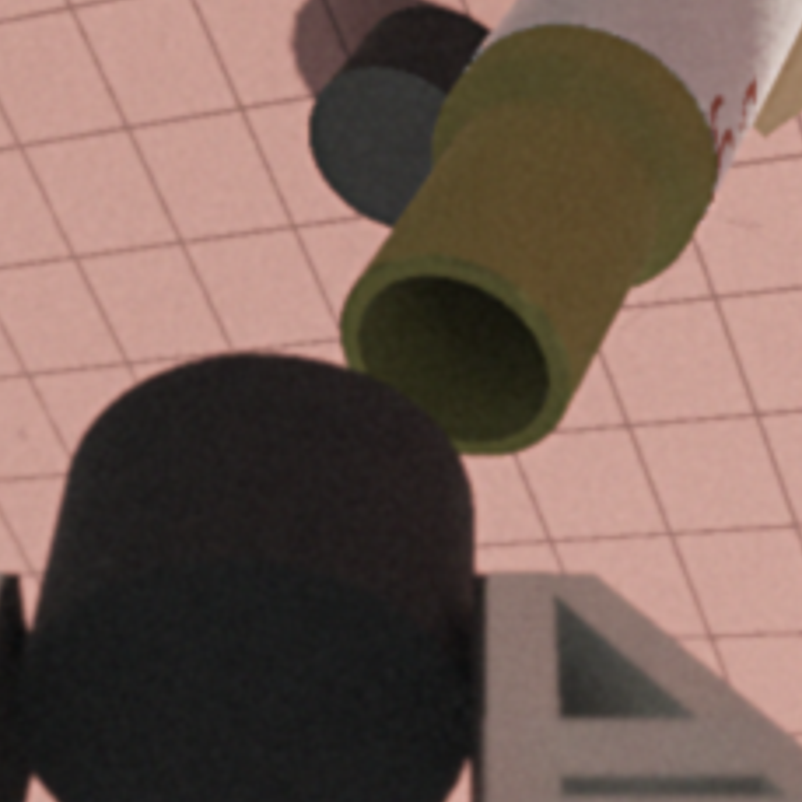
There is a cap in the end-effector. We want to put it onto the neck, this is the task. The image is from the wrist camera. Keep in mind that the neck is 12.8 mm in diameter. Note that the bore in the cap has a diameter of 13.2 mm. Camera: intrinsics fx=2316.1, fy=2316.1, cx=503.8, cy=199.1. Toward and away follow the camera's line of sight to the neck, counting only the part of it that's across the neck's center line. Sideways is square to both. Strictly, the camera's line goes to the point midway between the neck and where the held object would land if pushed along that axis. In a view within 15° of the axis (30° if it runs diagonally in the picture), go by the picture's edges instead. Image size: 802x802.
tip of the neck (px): (452, 360)
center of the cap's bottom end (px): (271, 509)
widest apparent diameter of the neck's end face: 249 px
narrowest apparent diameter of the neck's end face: 184 px
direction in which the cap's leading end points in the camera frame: [0.00, -0.56, 0.83]
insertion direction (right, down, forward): [0.33, -0.52, 0.78]
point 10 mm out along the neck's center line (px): (378, 481)
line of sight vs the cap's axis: 42°
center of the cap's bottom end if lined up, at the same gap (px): (313, 589)
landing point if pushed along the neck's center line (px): (417, 287)
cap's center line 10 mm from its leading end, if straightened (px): (170, 662)

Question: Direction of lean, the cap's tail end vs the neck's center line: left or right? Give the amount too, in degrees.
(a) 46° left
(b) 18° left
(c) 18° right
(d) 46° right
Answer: c

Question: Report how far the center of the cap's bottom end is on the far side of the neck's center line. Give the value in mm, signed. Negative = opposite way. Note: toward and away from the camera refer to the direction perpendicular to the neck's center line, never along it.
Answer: -3.0

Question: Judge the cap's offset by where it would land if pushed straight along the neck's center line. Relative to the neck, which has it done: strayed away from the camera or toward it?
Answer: toward
